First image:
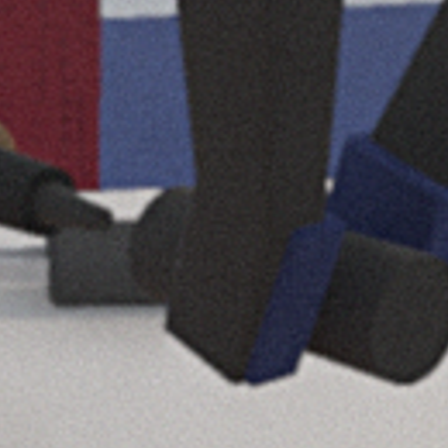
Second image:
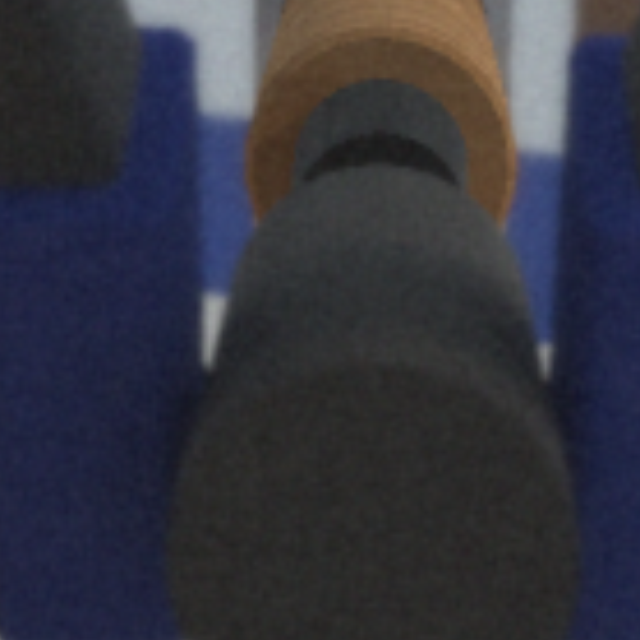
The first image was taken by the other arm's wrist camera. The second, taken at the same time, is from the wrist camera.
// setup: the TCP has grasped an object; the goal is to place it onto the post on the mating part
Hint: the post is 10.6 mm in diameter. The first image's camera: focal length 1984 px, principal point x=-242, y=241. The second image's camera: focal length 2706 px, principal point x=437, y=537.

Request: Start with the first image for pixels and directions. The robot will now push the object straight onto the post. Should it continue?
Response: Yes. It's lined up and straight, so push it straight on.
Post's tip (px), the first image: x=104, y=220
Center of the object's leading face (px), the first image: x=170, y=242
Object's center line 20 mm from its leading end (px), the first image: x=297, y=283
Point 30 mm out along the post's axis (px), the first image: x=286, y=279
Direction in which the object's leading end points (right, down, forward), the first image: [-0.54, -0.23, 0.81]
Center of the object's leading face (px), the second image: x=378, y=314
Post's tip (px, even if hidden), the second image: x=379, y=261
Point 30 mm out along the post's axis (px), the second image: x=376, y=420
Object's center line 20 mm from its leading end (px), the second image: x=376, y=432
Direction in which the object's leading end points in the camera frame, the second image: [-0.02, -0.31, 0.95]
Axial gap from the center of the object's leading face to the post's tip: 11.6 mm
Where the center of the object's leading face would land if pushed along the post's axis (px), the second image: x=379, y=261
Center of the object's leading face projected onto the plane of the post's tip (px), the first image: x=104, y=220
